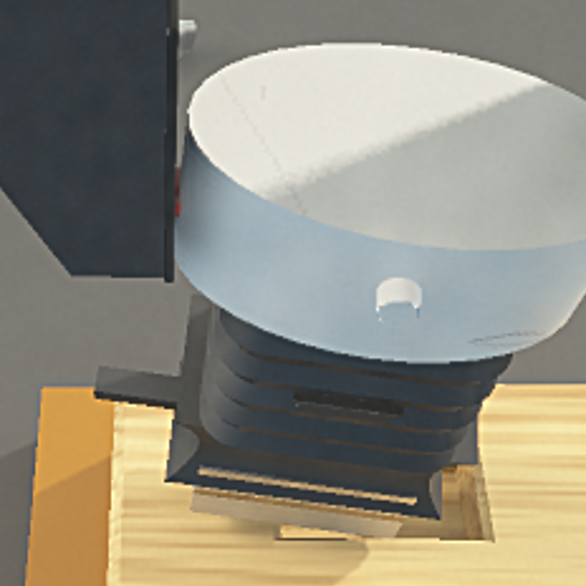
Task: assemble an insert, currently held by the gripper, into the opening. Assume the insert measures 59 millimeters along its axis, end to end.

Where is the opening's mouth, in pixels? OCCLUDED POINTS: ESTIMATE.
(378, 482)
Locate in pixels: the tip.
(293, 472)
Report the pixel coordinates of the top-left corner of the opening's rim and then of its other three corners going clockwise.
(276, 431), (469, 433), (486, 536), (281, 533)
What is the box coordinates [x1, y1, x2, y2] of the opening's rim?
[276, 431, 486, 536]
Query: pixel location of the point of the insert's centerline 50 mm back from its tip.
(394, 212)
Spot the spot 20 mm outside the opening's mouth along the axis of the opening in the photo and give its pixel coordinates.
(405, 383)
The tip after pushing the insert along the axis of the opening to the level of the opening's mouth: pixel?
(291, 486)
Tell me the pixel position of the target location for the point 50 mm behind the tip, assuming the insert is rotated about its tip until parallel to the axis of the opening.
(347, 160)
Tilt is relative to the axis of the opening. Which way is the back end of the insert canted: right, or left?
It's canted right.
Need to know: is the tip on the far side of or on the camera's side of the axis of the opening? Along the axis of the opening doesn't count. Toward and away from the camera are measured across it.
Camera's side
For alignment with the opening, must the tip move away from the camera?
Yes
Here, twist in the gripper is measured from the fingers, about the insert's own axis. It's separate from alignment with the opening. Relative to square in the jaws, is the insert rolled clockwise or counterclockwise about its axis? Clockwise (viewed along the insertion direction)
Clockwise
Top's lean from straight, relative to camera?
5.9° toward the camera.
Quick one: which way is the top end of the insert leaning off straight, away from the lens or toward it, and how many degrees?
Toward the lens, 5.9°
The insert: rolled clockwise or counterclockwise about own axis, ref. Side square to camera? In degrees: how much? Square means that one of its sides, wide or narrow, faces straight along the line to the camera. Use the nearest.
Counterclockwise, 14.5 deg
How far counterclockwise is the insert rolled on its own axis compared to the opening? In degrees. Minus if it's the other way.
-5.5
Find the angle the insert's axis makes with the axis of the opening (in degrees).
8.4 deg
